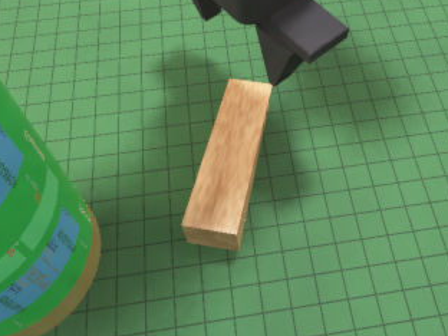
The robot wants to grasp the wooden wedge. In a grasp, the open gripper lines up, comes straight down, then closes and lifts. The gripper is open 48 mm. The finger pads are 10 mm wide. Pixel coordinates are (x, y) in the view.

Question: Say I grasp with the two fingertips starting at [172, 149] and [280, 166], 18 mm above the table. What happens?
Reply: The fingers miss it, and close on air.
